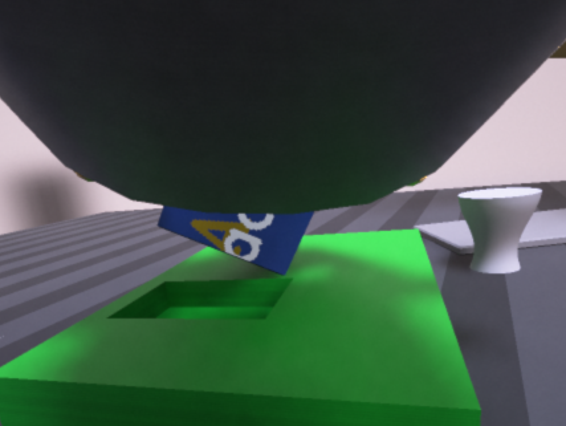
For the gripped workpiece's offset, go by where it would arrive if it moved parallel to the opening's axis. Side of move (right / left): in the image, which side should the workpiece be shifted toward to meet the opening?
Left

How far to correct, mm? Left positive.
6 mm

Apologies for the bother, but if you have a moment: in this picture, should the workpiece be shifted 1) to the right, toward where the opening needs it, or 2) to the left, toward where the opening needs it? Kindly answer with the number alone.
2

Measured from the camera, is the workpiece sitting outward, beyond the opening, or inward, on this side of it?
Outward

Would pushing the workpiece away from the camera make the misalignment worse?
Yes

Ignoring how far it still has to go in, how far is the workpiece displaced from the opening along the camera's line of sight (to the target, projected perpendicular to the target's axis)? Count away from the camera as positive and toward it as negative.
+18 mm

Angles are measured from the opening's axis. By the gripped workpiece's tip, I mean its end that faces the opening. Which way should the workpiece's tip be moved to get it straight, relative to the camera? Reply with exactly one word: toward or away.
toward

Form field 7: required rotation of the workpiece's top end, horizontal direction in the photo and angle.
Left, 28°
